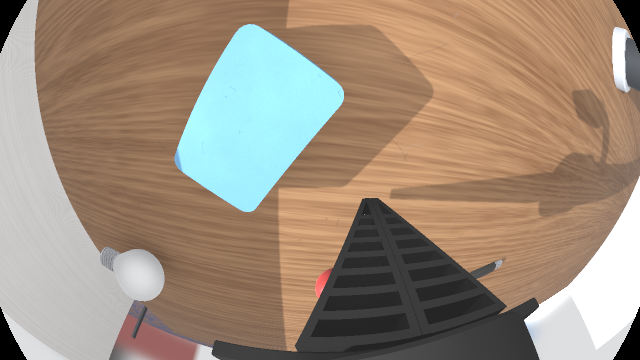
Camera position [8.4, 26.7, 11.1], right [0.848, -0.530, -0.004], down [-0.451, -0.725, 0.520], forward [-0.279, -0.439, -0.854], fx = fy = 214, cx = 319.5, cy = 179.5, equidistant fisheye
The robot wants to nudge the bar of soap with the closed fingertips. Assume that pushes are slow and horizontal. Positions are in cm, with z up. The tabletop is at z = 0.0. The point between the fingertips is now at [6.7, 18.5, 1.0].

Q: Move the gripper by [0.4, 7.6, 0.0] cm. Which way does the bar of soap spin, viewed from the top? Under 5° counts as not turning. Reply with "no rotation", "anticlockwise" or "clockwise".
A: anticlockwise

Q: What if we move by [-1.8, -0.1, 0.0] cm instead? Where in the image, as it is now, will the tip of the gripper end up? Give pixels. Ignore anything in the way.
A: [343, 216]
